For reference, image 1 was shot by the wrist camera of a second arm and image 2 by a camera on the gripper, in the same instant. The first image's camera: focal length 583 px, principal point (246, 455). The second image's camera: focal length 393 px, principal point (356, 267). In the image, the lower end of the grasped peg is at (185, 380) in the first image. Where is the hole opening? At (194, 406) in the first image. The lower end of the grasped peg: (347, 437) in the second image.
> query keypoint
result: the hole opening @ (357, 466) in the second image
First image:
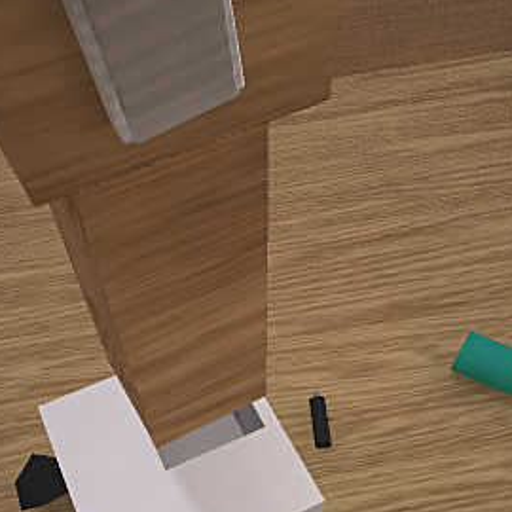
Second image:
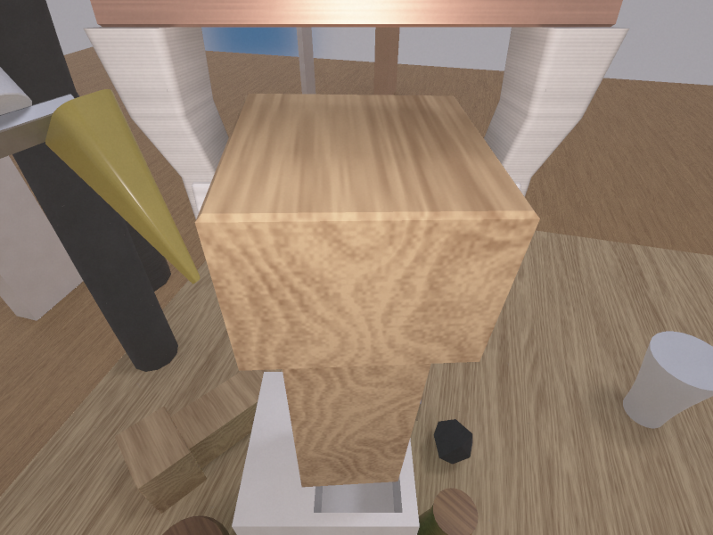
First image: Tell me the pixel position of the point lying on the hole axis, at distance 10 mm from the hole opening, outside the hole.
(191, 392)
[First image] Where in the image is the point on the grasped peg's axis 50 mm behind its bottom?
(164, 269)
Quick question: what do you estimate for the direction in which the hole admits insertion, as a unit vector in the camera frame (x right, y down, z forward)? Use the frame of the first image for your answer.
[0.04, 0.44, 0.90]
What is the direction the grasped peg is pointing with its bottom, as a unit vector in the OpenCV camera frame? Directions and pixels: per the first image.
[0.03, 0.48, 0.88]
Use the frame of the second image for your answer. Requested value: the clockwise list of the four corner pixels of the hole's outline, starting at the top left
(319, 427), (395, 427), (402, 512), (313, 512)
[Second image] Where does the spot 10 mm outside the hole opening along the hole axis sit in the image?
(357, 457)
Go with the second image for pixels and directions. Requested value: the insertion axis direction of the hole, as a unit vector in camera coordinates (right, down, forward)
[0.00, 0.76, 0.65]
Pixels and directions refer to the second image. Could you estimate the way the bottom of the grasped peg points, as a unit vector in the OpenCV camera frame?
[-0.03, 0.74, 0.67]
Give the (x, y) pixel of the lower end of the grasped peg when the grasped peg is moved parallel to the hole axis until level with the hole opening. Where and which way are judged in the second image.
(348, 462)
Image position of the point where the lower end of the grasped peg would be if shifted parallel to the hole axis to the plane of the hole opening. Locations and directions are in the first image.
(194, 417)
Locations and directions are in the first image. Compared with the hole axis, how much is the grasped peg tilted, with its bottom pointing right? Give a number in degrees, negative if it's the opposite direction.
-1
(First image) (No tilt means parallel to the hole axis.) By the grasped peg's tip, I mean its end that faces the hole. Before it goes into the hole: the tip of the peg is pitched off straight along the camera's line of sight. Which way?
Toward the lens
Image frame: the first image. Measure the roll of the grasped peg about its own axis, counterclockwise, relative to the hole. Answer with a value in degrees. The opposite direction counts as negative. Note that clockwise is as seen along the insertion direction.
4
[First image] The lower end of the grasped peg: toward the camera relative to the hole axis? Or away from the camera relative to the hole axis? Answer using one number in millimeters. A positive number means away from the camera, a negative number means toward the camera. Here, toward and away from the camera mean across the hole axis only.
-5.0
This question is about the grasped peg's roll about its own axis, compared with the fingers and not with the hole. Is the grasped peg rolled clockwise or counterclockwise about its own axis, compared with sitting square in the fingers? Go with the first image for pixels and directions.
counterclockwise
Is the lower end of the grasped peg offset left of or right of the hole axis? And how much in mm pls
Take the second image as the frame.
left, 4.6 mm
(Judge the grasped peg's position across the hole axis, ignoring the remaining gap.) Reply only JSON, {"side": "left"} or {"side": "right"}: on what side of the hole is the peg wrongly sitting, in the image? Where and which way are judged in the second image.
{"side": "left"}
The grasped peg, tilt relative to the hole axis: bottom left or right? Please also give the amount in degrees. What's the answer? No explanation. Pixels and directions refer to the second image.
left, 2°
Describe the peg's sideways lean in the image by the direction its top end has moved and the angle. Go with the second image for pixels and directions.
Right, 2°
